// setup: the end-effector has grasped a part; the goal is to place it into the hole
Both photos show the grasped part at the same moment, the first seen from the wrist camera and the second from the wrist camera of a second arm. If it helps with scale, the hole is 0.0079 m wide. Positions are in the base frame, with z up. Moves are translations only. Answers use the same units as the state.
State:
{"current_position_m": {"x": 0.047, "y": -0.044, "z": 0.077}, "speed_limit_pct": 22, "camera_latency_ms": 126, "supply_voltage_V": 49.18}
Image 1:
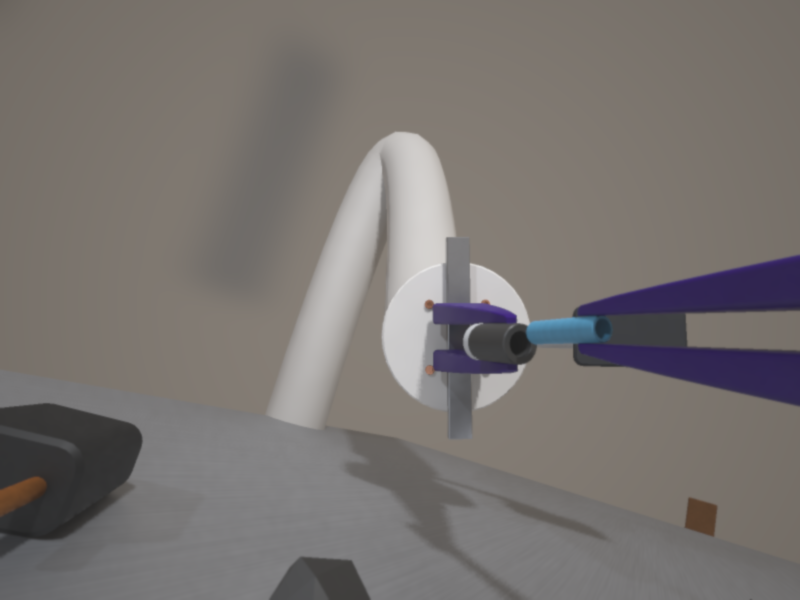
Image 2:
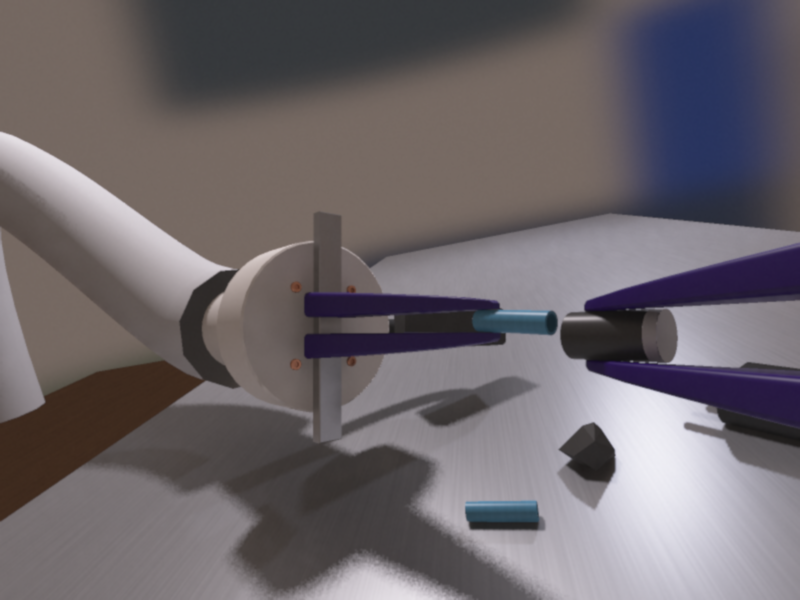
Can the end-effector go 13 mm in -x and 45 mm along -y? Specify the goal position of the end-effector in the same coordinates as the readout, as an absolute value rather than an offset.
{"x": 0.034, "y": -0.089, "z": 0.077}
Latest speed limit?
22%
